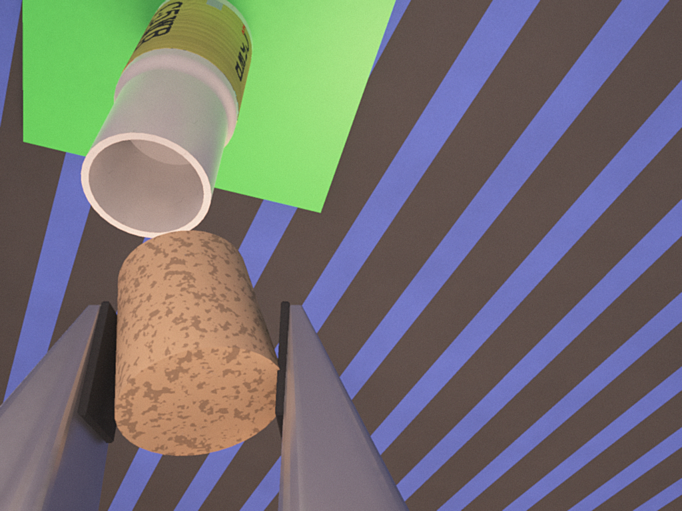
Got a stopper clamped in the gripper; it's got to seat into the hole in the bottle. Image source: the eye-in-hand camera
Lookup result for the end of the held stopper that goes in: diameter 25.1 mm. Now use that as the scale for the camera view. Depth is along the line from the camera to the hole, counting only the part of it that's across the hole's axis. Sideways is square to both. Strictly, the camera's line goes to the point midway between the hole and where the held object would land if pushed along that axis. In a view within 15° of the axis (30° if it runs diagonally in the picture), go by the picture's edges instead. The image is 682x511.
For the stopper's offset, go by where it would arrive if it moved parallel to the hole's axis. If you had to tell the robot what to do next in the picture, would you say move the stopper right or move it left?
I'd say move it left.
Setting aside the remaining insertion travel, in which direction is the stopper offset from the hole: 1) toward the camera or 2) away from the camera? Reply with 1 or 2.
1
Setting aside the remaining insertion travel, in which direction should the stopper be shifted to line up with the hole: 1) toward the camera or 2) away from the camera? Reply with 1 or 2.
2
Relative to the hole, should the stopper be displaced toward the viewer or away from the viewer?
Away from the viewer
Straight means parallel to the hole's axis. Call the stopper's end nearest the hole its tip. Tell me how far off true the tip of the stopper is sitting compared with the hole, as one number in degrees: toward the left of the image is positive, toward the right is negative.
15°
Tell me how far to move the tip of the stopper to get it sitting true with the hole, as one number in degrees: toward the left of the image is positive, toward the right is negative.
-15°
